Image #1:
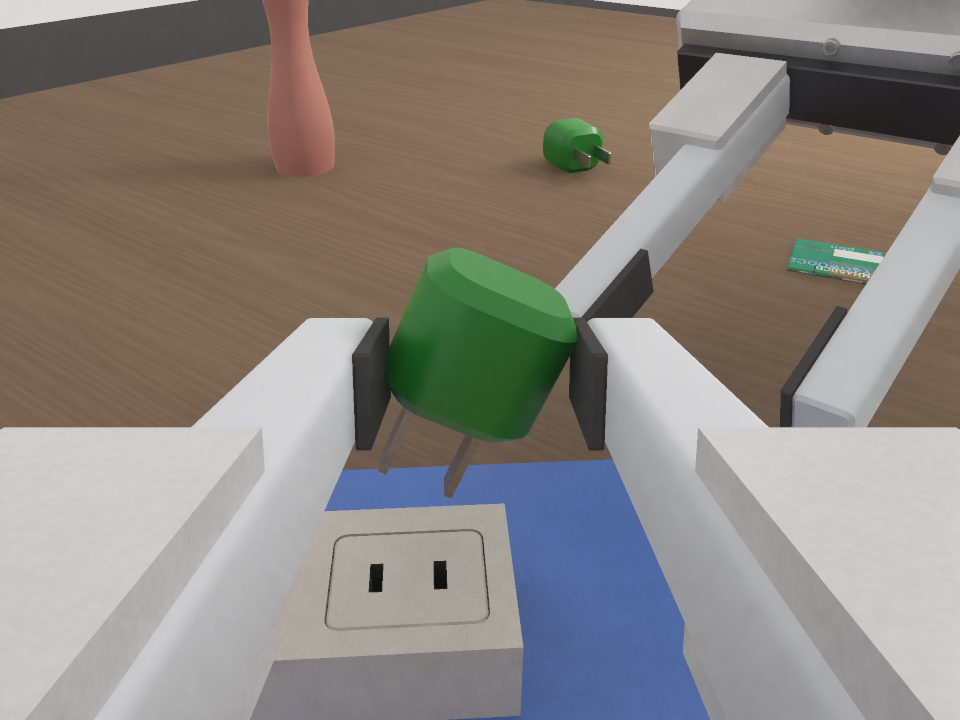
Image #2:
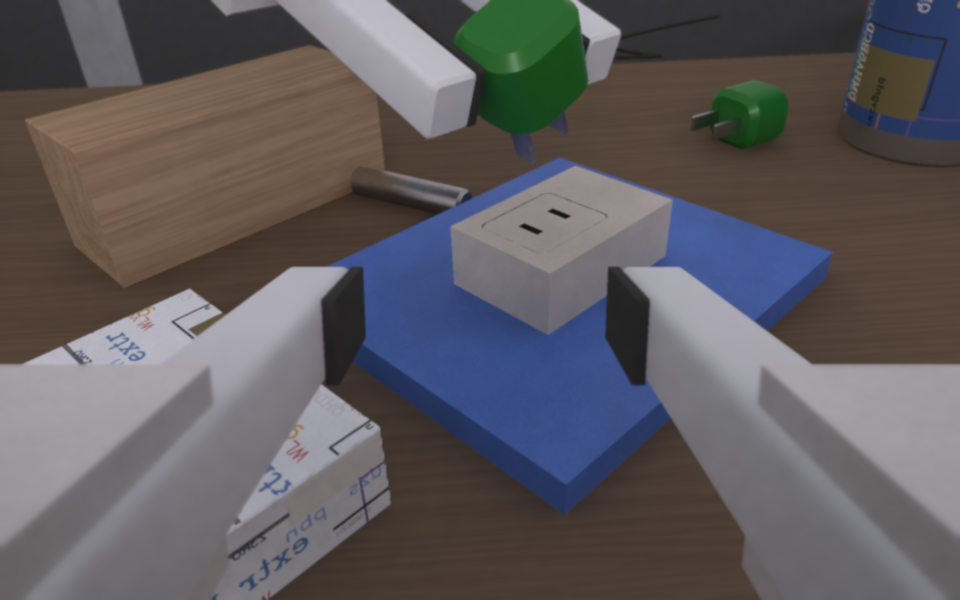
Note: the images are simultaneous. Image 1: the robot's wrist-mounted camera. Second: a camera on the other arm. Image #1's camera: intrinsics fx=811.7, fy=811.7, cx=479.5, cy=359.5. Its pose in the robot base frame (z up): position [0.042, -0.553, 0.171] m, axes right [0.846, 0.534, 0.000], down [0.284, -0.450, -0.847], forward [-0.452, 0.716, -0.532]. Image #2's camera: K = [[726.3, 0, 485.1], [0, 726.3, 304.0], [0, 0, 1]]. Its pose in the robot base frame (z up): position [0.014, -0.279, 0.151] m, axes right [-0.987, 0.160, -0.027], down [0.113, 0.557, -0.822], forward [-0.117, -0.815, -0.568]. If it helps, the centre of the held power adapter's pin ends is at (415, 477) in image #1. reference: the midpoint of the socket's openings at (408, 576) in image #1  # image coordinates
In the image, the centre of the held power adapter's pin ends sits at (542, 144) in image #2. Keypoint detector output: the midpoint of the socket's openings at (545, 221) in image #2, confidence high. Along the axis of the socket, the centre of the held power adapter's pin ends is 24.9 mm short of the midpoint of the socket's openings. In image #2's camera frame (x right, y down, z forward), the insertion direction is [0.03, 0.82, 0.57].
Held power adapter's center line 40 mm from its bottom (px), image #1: (507, 286)
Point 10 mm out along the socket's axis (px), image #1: (405, 539)
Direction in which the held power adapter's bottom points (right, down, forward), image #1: [-0.41, 0.84, 0.35]
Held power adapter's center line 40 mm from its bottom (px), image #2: (513, 21)
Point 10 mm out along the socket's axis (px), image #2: (545, 190)
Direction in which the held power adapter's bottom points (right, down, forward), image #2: [0.23, 0.51, 0.83]
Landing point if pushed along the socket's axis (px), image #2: (541, 224)
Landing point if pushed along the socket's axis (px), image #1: (420, 573)
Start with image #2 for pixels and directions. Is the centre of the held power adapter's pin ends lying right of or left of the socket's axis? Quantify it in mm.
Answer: Left, 1.1 mm
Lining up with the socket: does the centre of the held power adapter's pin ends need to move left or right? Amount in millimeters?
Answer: Right, 1.1 mm
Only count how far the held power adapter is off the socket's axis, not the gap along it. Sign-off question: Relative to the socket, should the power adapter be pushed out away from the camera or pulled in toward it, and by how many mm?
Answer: Out away from the camera, 2.2 mm
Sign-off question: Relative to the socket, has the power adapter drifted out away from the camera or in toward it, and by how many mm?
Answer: In toward the camera, 2.2 mm
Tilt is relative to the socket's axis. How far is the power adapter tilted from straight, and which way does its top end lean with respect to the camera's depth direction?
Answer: 24 degrees, top end toward the camera
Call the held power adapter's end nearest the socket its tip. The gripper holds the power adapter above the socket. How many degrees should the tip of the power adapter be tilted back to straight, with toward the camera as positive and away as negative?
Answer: +24°
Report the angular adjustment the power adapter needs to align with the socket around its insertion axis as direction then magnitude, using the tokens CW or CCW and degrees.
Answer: CCW 4
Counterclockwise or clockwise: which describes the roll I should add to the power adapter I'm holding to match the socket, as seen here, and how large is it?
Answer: Counterclockwise, 4°.
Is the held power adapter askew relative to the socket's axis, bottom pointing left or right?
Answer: Right
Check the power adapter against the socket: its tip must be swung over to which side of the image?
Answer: Left
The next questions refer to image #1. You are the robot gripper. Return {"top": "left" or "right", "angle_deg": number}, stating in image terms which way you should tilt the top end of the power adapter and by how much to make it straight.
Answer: {"top": "left", "angle_deg": 25}
